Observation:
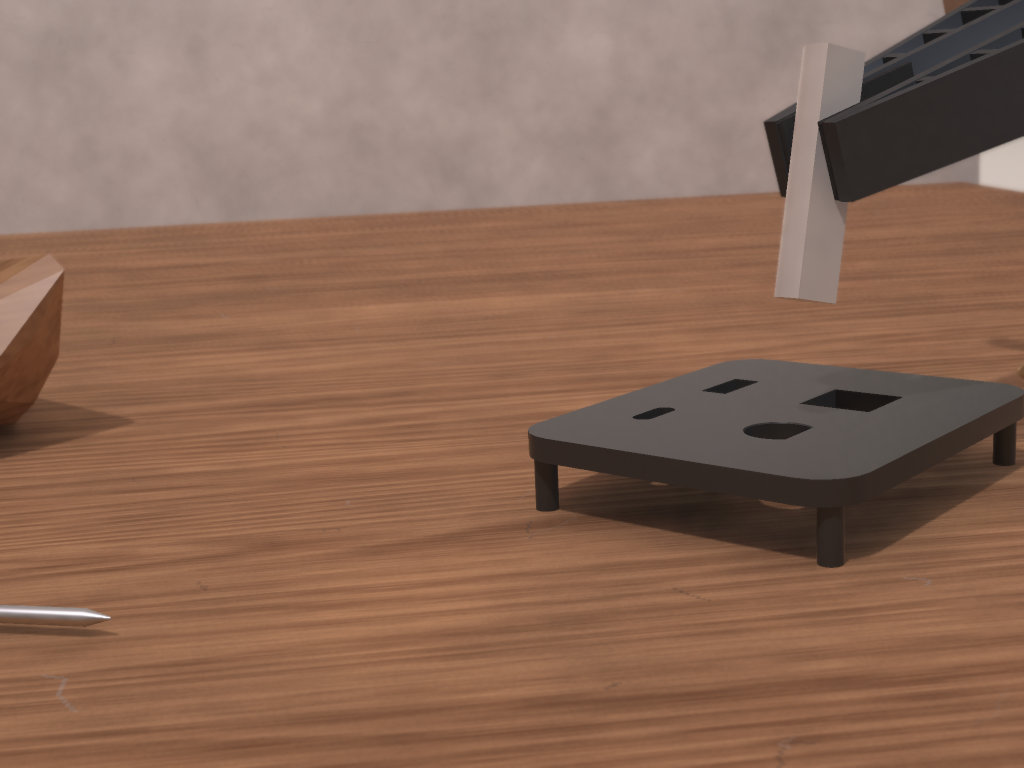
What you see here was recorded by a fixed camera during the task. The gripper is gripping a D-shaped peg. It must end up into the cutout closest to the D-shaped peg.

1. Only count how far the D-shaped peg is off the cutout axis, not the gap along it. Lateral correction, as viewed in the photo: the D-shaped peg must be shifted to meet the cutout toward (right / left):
Left

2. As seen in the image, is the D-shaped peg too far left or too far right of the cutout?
Too far right

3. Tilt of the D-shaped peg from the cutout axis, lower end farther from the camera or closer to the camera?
Closer

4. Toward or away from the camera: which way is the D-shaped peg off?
Away from the camera

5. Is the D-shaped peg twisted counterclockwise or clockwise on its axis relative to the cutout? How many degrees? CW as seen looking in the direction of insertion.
Clockwise, 20°

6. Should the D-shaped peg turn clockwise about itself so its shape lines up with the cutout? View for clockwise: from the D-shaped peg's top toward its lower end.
No

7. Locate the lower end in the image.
(805, 300)

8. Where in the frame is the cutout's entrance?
(779, 430)

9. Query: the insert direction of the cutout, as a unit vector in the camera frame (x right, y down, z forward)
[0.04, 0.98, 0.21]

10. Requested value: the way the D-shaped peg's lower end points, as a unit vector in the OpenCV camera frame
[-0.11, 0.99, 0.03]

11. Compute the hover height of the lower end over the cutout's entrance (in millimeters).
25.9 mm

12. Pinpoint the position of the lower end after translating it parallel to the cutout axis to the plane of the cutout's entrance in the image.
(805, 422)

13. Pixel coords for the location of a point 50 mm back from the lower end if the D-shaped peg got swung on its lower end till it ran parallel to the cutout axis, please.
(804, 51)
